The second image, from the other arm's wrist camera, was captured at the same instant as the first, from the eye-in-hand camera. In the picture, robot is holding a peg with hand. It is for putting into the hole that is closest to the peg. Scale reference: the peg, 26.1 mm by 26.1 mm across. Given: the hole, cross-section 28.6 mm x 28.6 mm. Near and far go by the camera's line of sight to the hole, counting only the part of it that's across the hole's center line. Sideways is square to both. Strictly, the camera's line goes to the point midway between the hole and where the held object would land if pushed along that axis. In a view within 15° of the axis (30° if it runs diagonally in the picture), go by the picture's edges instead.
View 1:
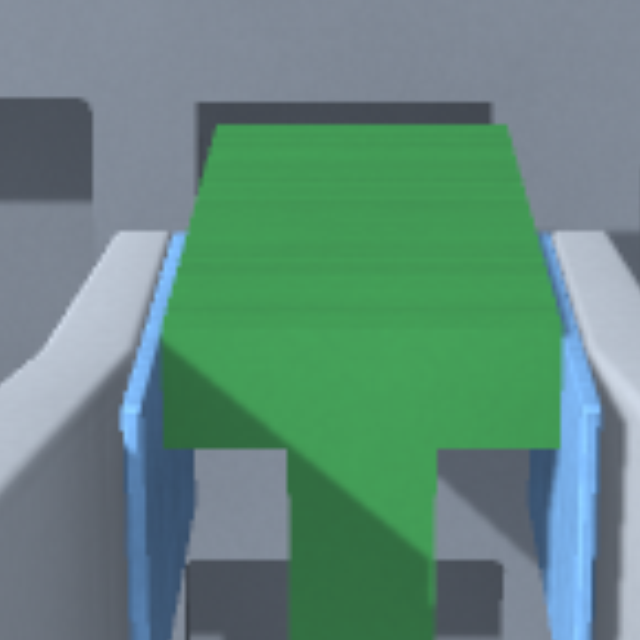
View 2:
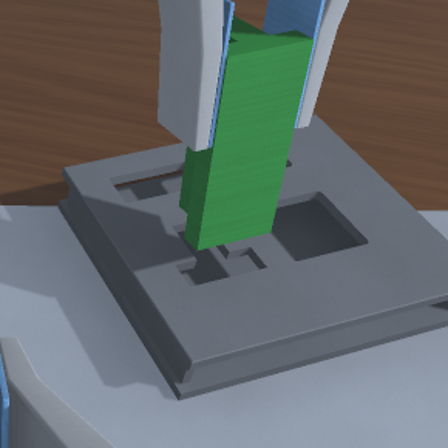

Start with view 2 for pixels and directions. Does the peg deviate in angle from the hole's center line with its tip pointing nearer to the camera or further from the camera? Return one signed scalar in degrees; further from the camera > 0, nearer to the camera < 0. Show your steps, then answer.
Tip at (212, 221)
50 mm back along its center line: (237, 69)
If it were straight, that would be at (256, 82)
The difference has a component of 11.8 px further from the camera
At about 1.91 px/mm, that's 11.8 / 1.91 = 6.2 mm
Its back end leans asin(6.2 / 50) = 7° that way, so its tip points nearer to the camera
Answer: -7

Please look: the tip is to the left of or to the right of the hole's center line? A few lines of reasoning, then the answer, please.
Tip at (212, 221), hole at (207, 248)
Gap along the axis ≈ 12.6 mm
Pushed straight in, it lands at (203, 250)
Its miss has a component of 4.0 px to the left
Scale that way ≈ 3.04 px/mm
Offset = 4.0 / 3.04 = 1.3 mm
Answer: Left

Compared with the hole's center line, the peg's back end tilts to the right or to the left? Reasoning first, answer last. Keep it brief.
Tip at (212, 221)
50 mm back along its center line: (237, 69)
If it were straight, that would be at (256, 82)
The difference has a component of 22.0 px to the left
At about 3.66 px/mm, that's 22.0 / 3.66 = 6.0 mm
Its back end leans asin(6.0 / 50) = 7° that way, so its tip points to the right
Answer: Left

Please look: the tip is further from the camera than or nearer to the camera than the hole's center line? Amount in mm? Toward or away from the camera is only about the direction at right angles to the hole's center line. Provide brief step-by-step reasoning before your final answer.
Tip at (212, 221), hole at (207, 248)
Gap along the axis ≈ 12.6 mm
Pushed straight in, it lands at (203, 250)
Its miss has a component of 2.5 px nearer to the camera
Scale that way ≈ 1.96 px/mm
Offset = 2.5 / 1.96 = 1.3 mm
Answer: 1.3 mm nearer

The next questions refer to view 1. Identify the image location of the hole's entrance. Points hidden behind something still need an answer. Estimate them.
(344, 251)

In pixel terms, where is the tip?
(361, 264)

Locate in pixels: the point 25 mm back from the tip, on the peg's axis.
(361, 350)

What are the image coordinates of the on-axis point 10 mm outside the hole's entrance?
(342, 262)

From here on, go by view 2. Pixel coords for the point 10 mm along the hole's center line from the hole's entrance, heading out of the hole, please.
(215, 226)

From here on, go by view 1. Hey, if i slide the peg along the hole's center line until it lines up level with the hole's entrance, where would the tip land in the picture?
(363, 250)

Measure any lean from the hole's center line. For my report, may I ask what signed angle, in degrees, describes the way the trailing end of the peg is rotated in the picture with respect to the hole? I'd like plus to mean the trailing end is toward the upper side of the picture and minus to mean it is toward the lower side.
-10°
